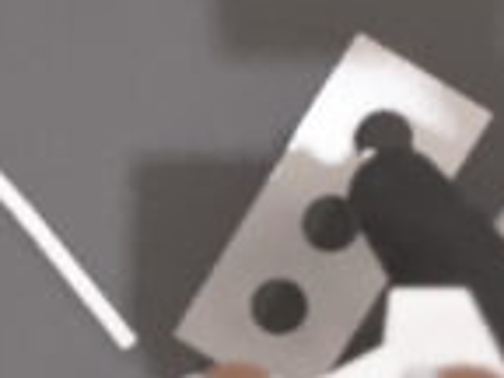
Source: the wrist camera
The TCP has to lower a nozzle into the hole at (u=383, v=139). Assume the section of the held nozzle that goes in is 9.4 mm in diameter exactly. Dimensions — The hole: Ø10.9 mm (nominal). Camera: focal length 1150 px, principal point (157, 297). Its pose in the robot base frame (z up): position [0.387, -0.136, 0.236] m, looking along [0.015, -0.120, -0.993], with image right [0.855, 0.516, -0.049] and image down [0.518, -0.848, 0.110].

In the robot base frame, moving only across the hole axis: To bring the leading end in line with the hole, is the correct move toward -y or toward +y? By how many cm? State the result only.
0.73 cm +y
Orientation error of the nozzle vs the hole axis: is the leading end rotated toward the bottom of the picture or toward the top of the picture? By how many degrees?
14 degrees up
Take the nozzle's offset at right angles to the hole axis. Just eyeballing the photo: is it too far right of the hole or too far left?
It's too far left.
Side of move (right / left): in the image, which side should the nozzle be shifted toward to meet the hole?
Right
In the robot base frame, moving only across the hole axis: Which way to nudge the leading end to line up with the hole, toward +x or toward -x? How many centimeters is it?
0.52 cm +x
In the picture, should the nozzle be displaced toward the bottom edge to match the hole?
No
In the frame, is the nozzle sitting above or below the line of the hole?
Below
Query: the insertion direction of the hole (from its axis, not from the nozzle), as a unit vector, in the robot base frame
[0.00, 0.00, -1.00]
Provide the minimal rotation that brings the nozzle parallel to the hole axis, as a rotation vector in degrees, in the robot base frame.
[-10, -10, 0]
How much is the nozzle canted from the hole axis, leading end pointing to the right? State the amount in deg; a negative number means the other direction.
-3
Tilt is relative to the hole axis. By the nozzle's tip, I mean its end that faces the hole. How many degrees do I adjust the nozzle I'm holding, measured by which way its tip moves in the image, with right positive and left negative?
3°
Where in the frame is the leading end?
(367, 156)
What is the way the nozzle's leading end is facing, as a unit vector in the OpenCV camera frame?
[0.00, -0.35, 0.94]
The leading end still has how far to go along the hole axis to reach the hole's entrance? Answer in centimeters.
Can't tell exactly when looking along the axis: roughly 2.90 to 5.20 cm. A look from the side would help.
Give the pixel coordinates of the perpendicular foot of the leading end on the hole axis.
(423, 132)
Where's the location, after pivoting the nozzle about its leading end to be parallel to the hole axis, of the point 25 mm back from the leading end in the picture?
(393, 154)
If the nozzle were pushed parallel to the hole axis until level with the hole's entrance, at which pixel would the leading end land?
(338, 158)
